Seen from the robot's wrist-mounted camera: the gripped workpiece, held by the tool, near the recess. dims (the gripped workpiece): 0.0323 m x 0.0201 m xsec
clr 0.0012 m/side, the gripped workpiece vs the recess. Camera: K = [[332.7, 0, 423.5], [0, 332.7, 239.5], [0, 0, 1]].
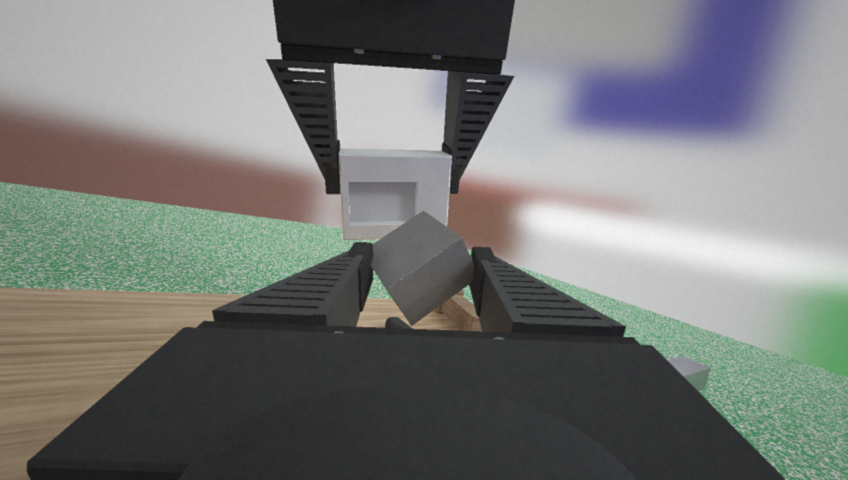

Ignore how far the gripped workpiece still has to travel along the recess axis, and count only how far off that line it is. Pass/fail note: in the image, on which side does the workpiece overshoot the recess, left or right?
Right

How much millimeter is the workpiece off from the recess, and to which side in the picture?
2 mm to the right

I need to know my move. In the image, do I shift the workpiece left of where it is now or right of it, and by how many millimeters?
Left of it, 2 mm

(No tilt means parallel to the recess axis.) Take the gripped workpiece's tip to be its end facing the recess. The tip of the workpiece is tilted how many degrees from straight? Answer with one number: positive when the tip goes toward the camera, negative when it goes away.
+4.9°

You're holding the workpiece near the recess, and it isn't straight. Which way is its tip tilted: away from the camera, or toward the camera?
toward

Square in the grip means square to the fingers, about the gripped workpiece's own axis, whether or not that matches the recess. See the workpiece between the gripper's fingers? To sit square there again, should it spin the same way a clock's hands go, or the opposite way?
It should spin the same way as a clock's hands, by 29.1°.

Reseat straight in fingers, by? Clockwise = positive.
+29.1°

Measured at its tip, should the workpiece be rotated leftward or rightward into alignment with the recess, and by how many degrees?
Rightward, 11.9°

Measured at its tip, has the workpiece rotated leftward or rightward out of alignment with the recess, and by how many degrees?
Leftward, 11.9°

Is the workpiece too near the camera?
No

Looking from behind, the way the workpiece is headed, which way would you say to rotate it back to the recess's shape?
Clockwise.
